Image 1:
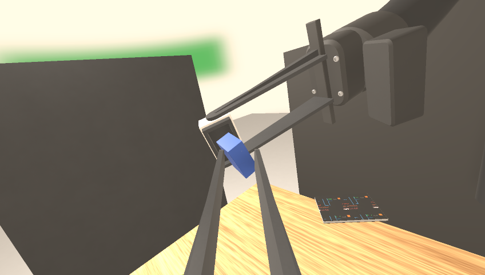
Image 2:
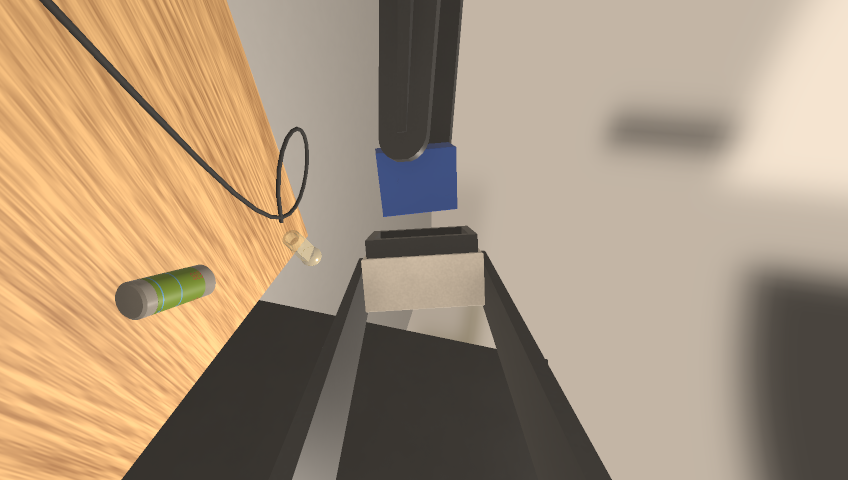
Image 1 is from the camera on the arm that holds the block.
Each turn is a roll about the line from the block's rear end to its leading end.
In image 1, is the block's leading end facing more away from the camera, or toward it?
Away

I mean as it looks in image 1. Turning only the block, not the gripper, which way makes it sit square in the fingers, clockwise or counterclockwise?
Clockwise
